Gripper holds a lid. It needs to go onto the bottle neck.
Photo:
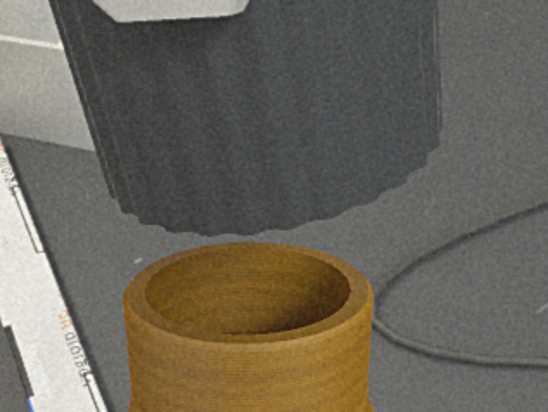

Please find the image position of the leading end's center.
(270, 145)
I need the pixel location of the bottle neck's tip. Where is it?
(247, 287)
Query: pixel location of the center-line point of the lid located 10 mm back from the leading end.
(250, 28)
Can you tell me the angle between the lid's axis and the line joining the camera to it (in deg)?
65°
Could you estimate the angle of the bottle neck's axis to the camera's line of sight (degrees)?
65°
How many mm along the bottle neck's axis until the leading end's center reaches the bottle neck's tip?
13.2 mm
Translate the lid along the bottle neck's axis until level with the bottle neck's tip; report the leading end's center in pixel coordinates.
(271, 285)
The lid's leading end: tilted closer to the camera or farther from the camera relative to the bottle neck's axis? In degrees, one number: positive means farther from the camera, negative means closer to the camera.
9
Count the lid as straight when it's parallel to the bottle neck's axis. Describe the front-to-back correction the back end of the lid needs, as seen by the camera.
Leaning away from the camera
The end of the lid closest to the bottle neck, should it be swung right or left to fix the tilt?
It should be swung left.
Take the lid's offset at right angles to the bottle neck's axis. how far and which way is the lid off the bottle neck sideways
2.2 mm right
